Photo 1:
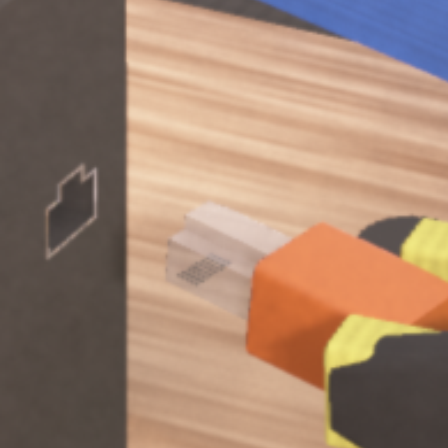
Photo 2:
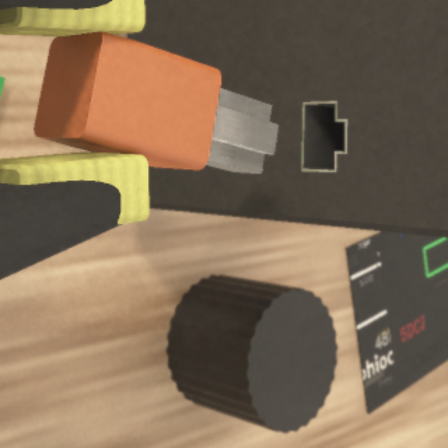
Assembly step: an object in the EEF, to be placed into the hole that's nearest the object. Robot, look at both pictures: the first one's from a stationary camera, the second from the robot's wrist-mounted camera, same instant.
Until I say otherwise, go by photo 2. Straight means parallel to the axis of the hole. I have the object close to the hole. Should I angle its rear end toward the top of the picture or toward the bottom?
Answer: Bottom

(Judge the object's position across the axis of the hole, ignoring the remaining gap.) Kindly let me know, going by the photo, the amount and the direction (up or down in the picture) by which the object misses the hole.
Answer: Down, 1.3 mm

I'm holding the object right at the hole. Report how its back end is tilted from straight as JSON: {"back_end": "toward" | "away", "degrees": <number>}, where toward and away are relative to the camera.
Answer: {"back_end": "away", "degrees": 4}

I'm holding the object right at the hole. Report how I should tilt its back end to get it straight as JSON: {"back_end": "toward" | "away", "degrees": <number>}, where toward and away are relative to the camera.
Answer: {"back_end": "toward", "degrees": 4}

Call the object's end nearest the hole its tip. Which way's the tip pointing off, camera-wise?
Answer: Toward the camera.
